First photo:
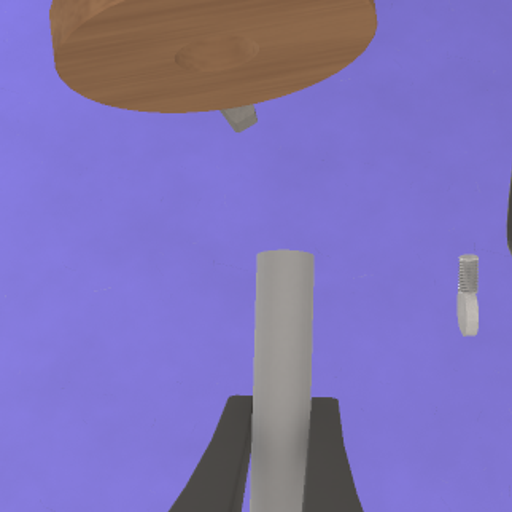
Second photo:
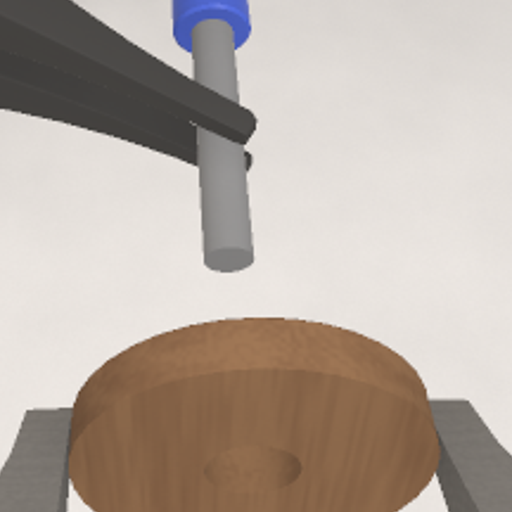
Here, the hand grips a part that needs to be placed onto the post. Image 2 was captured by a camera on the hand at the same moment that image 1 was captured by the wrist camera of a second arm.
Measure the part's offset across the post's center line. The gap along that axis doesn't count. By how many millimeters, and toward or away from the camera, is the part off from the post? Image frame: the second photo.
10 mm toward the camera.
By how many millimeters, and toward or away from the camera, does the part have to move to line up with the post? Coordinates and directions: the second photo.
10 mm away from the camera.
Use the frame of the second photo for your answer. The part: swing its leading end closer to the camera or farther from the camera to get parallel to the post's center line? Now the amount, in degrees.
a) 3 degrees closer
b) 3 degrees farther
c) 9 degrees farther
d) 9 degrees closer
d
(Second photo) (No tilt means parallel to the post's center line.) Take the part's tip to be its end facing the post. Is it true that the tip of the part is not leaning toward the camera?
Yes
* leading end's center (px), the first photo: (216, 54)
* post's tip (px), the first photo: (285, 255)
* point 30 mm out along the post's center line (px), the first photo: (290, 44)
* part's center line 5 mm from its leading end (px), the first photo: (212, 20)
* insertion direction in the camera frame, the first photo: [-0.03, 1.00, -0.07]
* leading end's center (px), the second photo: (248, 419)
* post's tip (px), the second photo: (229, 260)
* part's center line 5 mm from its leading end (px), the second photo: (251, 457)
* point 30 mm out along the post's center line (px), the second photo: (243, 456)
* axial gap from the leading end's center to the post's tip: 29 mm
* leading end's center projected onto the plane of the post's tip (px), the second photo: (233, 225)
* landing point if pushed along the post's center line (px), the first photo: (210, 255)
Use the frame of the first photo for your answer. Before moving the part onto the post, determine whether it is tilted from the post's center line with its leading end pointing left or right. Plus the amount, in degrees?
right, 9 degrees
